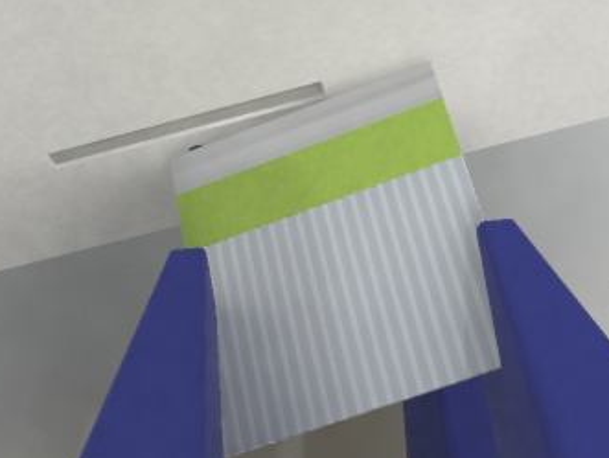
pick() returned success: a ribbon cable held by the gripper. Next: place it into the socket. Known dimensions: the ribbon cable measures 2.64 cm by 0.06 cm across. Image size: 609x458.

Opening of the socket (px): [184, 126]
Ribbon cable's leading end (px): [298, 112]
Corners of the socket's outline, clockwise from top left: [47, 156], [319, 83], [324, 95], [55, 167]
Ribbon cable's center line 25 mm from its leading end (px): [362, 368]
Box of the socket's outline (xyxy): [47, 83, 324, 167]
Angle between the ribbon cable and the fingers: 13.2°
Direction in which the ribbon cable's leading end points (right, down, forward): [-0.21, -0.79, 0.57]
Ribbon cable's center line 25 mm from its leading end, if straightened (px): [323, 347]
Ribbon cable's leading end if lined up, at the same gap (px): [184, 137]
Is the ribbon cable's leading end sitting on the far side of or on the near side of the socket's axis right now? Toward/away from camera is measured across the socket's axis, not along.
Near side
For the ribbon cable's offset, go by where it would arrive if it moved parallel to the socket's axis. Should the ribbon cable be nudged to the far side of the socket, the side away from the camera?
Yes
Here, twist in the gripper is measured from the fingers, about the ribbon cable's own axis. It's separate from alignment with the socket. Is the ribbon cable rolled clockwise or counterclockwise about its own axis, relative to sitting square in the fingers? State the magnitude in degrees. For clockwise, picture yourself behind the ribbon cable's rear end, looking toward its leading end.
Counterclockwise, 17.9°
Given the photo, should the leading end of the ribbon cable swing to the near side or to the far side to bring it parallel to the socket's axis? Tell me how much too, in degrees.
Far side, 10.9°
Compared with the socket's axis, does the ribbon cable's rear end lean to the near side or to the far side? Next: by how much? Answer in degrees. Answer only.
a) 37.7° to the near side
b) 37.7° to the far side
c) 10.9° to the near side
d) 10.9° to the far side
d
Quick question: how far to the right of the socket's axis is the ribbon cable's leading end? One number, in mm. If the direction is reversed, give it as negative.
+10.8
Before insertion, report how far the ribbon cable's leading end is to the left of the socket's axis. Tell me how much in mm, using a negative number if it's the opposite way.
-10.8
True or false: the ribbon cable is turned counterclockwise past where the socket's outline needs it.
True
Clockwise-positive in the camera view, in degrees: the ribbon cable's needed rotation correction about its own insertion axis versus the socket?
4.5°
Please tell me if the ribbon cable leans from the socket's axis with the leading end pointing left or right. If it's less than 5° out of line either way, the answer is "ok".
Left
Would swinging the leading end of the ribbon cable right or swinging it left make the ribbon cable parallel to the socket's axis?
Right
